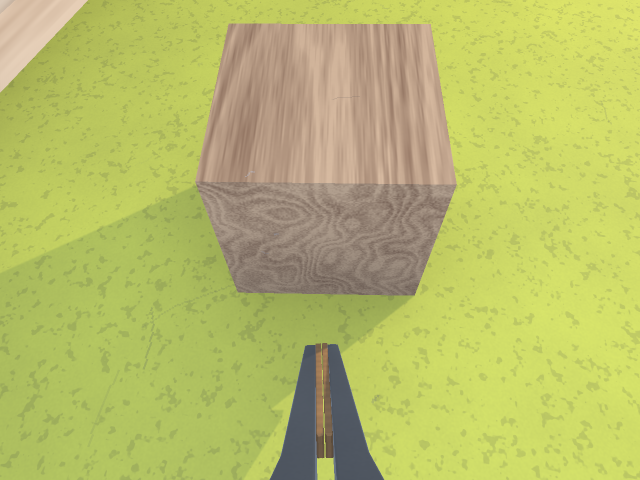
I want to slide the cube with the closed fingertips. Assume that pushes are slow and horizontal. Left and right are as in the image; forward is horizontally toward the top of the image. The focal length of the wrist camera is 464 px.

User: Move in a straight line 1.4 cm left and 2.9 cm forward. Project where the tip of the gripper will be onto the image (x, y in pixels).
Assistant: (273, 253)

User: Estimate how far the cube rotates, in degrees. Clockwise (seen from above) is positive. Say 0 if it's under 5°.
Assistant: 12

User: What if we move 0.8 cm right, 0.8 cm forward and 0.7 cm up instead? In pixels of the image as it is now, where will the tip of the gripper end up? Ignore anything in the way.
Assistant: (352, 311)

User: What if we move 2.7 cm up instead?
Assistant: (320, 311)

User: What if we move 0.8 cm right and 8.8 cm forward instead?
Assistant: (343, 109)
